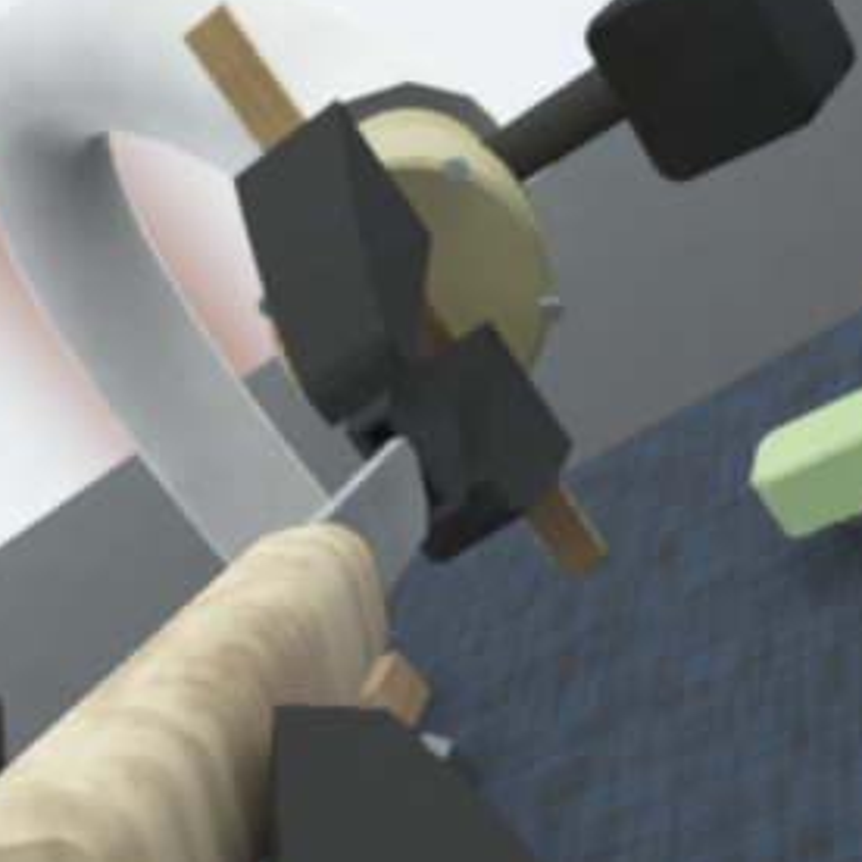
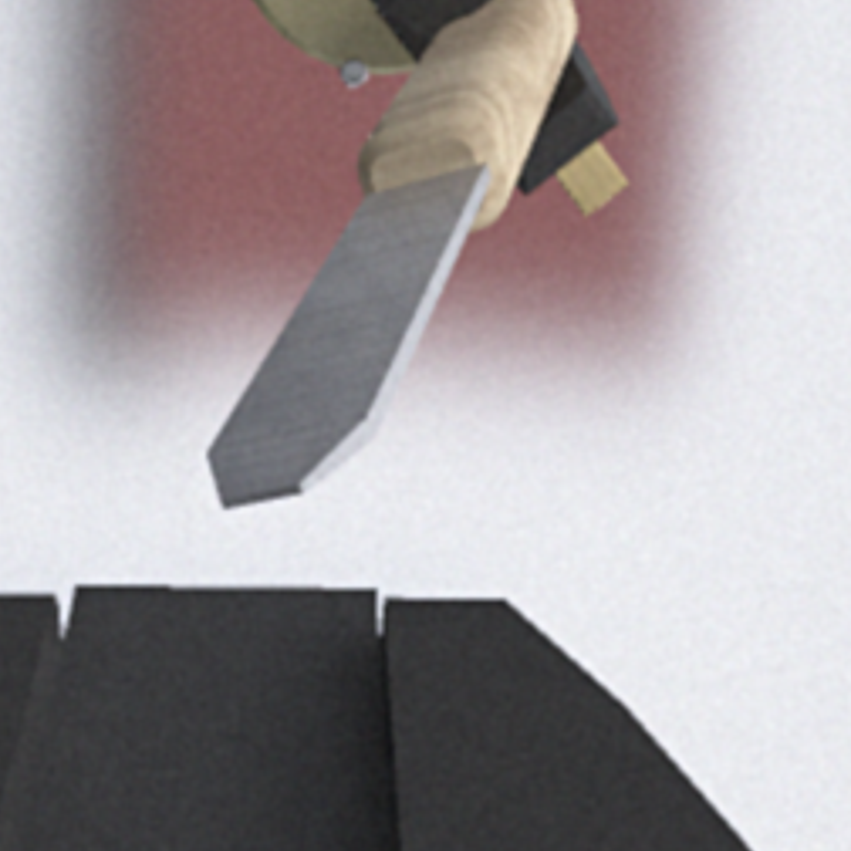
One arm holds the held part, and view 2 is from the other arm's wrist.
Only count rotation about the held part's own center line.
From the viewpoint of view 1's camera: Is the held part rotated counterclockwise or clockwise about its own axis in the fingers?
Counterclockwise
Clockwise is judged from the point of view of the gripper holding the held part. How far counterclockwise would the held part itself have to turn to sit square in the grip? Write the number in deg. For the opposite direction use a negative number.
-17
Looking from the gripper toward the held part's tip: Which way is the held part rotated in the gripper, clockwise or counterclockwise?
Counterclockwise
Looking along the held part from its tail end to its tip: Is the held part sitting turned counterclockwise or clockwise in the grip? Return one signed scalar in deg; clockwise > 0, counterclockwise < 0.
-17
